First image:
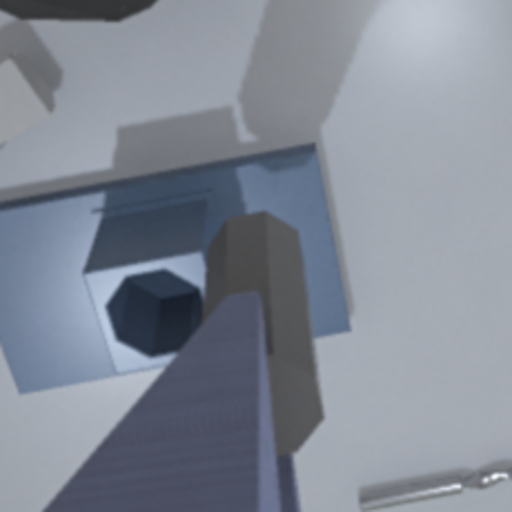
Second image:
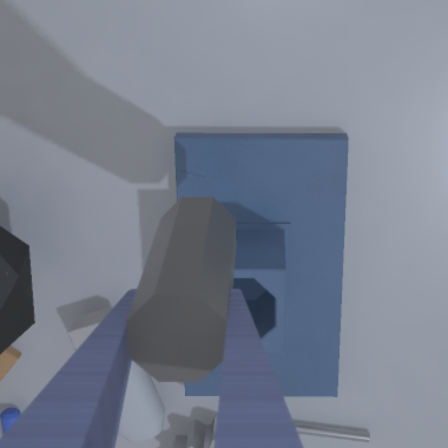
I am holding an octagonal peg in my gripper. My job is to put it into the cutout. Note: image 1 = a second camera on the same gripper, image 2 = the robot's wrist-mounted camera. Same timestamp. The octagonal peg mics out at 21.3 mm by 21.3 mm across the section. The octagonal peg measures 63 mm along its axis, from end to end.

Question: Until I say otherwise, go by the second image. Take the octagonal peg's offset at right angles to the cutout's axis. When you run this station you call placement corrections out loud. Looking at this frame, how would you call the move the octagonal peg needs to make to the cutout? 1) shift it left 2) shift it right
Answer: 2
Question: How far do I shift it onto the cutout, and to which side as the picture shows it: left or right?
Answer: 14.8 mm to the right
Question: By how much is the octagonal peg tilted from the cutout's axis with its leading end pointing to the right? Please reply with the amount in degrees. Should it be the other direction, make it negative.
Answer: -1
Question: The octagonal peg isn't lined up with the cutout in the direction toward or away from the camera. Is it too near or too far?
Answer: Too near
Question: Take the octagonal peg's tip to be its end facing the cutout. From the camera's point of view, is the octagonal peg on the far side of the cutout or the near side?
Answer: The near side
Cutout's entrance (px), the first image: (157, 314)
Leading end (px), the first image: (256, 255)
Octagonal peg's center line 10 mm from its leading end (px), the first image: (257, 274)
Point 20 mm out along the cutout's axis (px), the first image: (150, 357)
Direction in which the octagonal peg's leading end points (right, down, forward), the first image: [-0.10, -0.46, 0.88]
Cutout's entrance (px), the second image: (238, 312)
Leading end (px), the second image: (198, 232)
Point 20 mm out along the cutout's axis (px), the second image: (235, 345)
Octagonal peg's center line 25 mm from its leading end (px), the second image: (191, 267)
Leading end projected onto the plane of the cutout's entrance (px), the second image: (199, 230)
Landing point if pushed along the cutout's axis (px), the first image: (256, 253)
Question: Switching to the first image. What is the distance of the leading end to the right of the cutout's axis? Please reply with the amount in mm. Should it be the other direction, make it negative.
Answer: 21.8
